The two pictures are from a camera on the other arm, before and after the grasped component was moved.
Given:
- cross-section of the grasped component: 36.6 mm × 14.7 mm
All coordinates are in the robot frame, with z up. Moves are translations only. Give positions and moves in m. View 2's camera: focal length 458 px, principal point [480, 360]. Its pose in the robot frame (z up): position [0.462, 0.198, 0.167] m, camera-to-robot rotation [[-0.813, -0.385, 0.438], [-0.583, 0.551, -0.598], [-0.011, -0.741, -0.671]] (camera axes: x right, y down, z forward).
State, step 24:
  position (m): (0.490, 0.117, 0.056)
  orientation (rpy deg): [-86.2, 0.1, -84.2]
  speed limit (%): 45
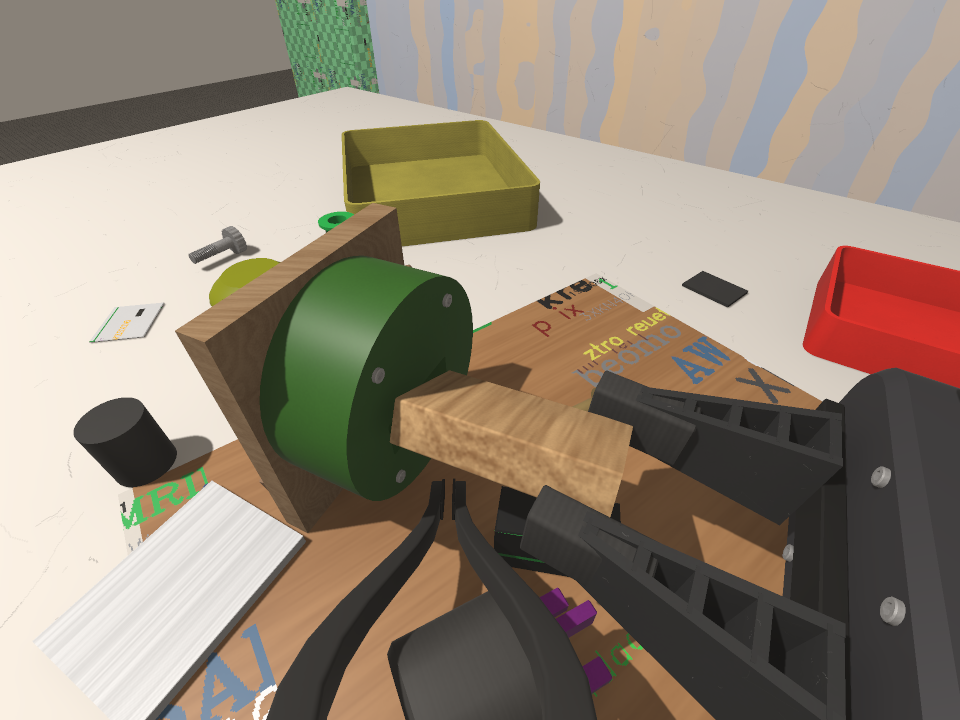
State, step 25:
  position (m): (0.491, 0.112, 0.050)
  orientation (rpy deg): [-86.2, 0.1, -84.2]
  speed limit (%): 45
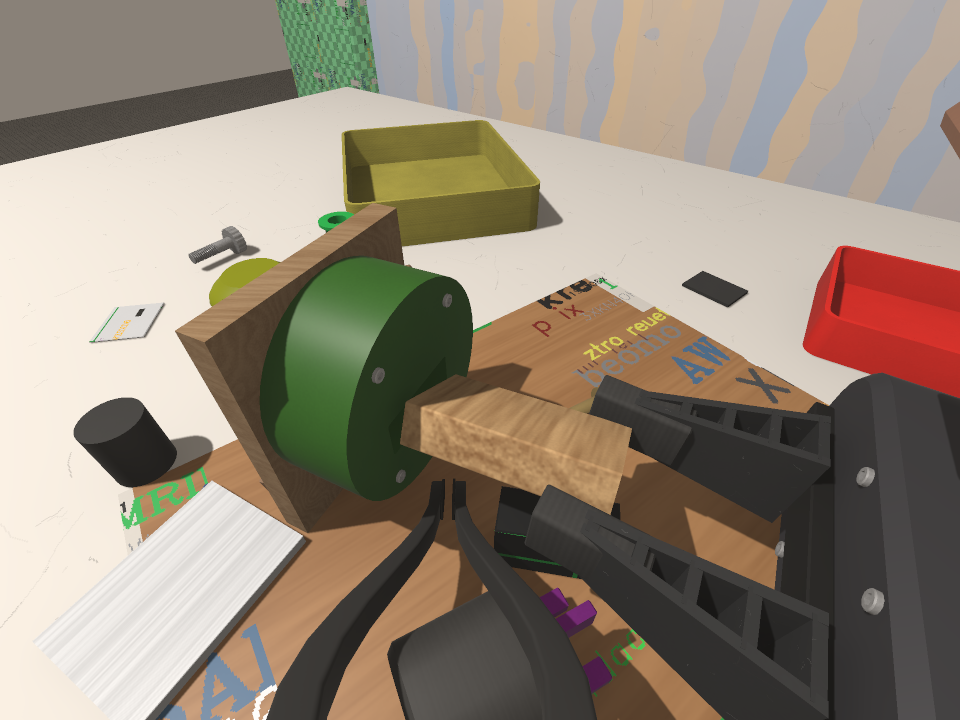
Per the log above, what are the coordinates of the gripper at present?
(0.491, 0.112, 0.050)
